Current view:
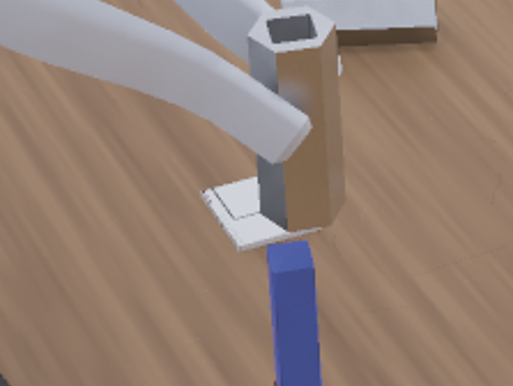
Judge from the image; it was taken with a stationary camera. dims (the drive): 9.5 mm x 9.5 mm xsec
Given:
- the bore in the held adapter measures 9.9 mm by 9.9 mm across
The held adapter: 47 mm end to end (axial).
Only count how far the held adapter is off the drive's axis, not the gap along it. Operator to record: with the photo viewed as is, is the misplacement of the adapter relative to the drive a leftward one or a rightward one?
Rightward
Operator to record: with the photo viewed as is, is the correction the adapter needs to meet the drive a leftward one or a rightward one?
Leftward
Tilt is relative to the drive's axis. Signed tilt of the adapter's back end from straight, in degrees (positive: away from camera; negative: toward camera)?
+4°
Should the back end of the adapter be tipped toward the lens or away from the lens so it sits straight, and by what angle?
Toward the lens, 4°
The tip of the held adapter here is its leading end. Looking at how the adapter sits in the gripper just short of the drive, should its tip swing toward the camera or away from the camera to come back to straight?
Its tip should swing 4° away from the camera.
